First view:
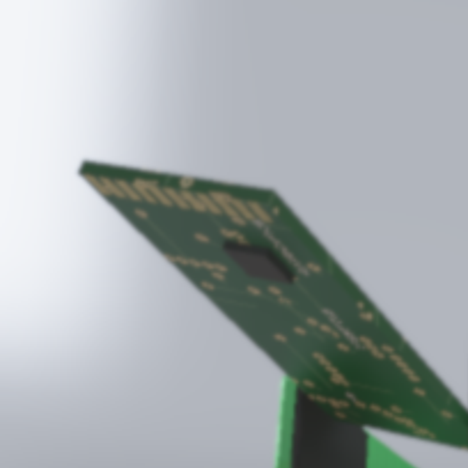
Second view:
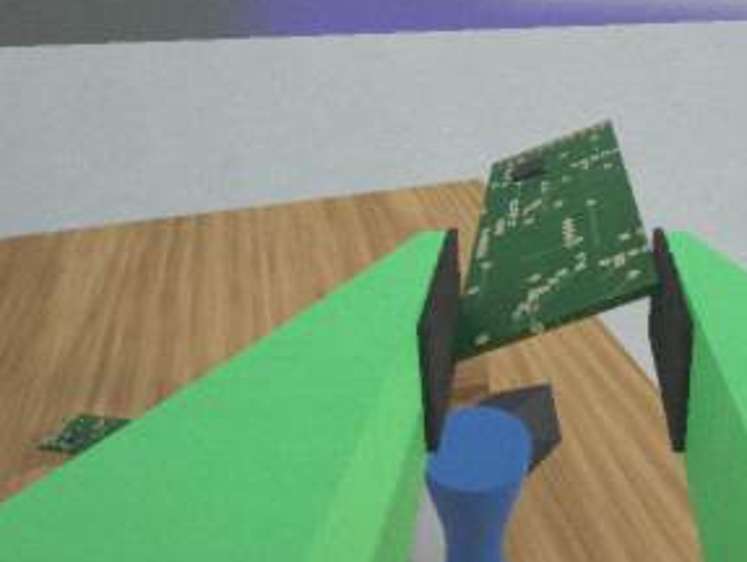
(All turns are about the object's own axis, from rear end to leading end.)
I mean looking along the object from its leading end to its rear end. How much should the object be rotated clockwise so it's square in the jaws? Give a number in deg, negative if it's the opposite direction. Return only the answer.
-21
